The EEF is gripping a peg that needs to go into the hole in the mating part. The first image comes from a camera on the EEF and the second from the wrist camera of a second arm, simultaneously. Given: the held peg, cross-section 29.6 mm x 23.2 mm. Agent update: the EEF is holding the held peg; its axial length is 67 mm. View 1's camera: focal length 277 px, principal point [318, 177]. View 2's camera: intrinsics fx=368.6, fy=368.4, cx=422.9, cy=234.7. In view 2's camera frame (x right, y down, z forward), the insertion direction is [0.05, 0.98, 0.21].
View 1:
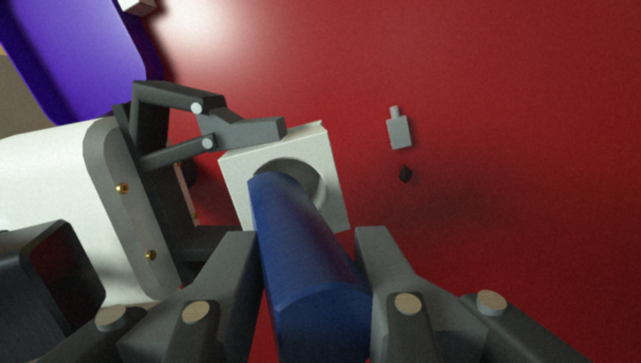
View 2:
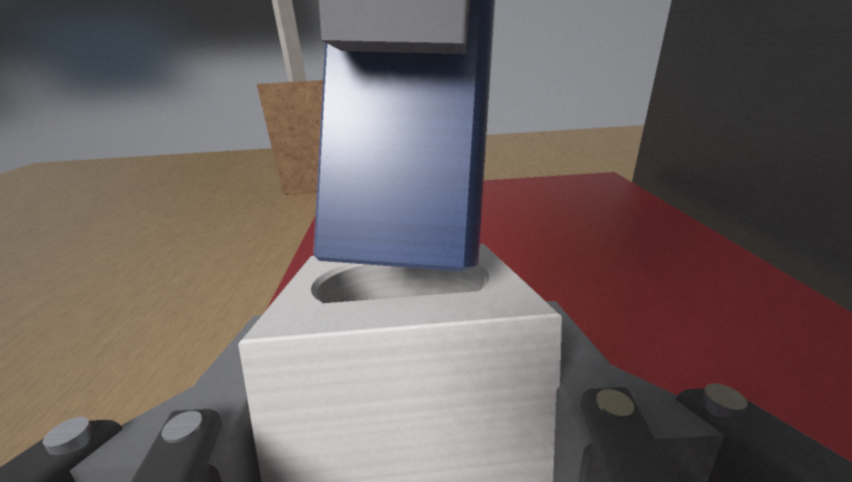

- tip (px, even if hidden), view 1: [271, 204]
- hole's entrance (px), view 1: [288, 197]
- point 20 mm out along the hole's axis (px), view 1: [288, 215]
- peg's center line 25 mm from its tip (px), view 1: [282, 236]
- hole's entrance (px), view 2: [401, 276]
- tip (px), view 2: [396, 262]
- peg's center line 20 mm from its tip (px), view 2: [403, 153]
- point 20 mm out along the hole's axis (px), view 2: [394, 178]
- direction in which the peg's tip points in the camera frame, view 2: [-0.06, 1.00, 0.02]
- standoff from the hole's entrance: 5.2 mm
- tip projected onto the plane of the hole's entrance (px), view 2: [398, 288]
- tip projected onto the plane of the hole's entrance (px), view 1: [271, 200]
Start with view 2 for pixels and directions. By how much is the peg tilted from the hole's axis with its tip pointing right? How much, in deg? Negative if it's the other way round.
-7
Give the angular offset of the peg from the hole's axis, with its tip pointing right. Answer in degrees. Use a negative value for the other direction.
-7
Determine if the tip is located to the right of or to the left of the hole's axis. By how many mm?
0.6 mm left
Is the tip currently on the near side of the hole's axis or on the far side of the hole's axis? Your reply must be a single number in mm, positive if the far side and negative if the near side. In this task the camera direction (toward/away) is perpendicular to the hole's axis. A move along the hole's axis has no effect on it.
-7.1
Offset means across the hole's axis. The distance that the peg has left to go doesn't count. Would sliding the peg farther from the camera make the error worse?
No
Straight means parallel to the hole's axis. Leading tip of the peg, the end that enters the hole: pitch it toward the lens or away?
Away
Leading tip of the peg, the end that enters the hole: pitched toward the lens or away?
Toward the lens
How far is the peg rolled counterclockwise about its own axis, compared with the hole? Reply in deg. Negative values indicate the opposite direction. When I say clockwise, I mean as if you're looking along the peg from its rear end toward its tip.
-11
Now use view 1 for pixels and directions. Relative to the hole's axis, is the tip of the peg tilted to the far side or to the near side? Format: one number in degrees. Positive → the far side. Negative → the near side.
-3
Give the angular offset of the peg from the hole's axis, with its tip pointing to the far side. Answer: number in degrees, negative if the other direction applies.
-3
